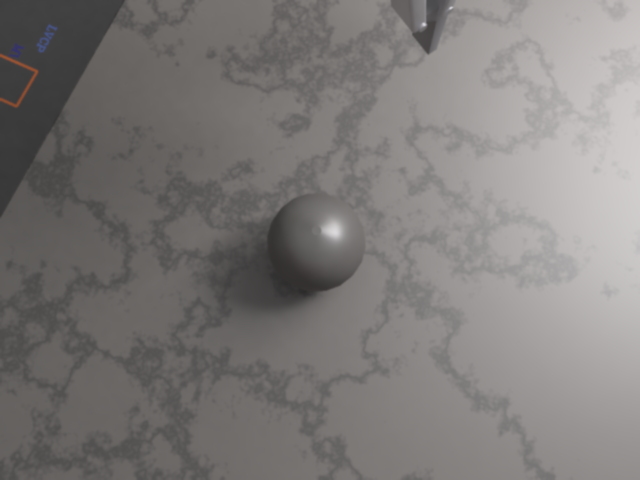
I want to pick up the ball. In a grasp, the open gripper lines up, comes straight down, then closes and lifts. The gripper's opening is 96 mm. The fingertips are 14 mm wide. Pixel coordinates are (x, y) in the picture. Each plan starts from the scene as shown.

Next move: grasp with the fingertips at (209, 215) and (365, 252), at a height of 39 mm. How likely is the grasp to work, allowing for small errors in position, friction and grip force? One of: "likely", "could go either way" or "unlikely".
could go either way

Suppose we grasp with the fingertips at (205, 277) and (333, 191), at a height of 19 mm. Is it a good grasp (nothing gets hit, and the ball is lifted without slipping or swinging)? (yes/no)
no

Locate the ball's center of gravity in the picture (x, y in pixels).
(316, 242)

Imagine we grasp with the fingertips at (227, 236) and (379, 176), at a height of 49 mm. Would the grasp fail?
Yes

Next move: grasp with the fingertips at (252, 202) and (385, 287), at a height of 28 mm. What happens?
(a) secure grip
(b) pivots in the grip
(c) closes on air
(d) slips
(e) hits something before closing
a

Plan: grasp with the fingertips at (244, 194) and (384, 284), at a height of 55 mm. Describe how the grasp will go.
It slips out of the fingers as they lift.
